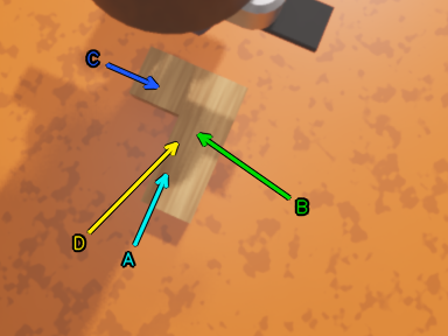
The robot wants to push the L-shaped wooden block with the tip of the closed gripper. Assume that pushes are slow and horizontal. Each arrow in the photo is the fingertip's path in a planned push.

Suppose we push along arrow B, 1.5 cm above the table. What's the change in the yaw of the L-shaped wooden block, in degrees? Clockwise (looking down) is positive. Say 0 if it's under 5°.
0
